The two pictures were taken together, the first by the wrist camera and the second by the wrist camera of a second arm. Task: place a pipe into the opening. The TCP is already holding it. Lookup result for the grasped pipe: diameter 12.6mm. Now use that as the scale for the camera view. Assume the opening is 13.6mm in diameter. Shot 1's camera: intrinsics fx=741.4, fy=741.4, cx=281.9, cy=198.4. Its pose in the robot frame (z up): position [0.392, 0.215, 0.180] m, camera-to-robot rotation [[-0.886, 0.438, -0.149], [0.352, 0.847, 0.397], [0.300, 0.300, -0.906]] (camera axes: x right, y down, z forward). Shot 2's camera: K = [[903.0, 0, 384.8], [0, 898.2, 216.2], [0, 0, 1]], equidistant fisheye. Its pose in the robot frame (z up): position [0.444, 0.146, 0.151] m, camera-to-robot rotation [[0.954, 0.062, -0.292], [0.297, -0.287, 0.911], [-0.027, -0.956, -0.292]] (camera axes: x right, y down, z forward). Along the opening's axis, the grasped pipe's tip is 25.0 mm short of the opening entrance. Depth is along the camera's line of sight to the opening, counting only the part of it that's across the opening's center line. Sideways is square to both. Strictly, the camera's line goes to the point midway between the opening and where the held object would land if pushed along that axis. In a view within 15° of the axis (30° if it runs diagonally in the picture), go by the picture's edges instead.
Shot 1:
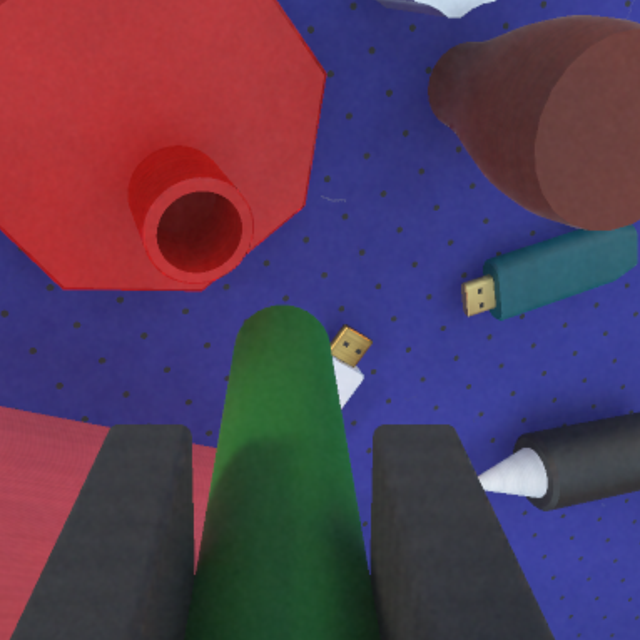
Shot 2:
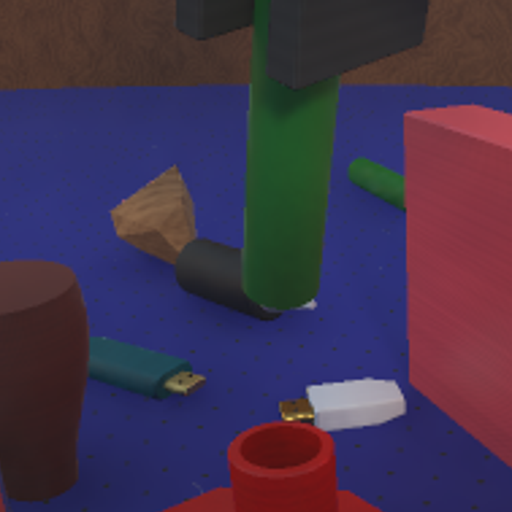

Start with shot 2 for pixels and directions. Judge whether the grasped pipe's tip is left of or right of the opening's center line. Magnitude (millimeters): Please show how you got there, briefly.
Tip at (280, 284), opening at (280, 446)
Gap along the axis ≈ 25.0 mm
Pushed straight in, it lands at (291, 417)
Its miss has a component of 12.7 px right
Scale that way ≈ 5.92 px/mm
Offset = 12.7 / 5.92 = 2.1 mm
Answer: Right, 2.1 mm
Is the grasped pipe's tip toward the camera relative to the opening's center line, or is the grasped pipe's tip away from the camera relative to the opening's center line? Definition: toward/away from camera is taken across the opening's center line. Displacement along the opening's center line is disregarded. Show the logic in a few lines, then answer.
Shot 2: tip at (280, 284), opening at (280, 446)
Shot 1: tip at (282, 351), opening at (200, 232)
Let g be the gap along the axis, d the offset away from shot 2's camera, and s the offset to the right in shot 2
s ≈ 2.1 mm
In shot 2 it looks 26.3 mm out along the axis: 0.85 g + 0.52 d = 26.3
In shot 1 it looks 18.8 mm out along the axis: 0.4 g + 0.86 d + 0.33 s = 18.8
Solving: g = 25.2 mm, d = 9.3 mm
Answer: Away
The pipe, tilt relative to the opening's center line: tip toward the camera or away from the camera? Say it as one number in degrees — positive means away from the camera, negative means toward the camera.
18
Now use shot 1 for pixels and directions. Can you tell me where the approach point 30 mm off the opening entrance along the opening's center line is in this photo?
(250, 318)
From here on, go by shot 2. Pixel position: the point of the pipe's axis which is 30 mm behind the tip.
(291, 123)
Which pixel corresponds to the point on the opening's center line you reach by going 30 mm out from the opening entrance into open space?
(266, 277)
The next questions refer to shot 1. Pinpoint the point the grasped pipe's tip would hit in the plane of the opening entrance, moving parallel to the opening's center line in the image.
(235, 275)
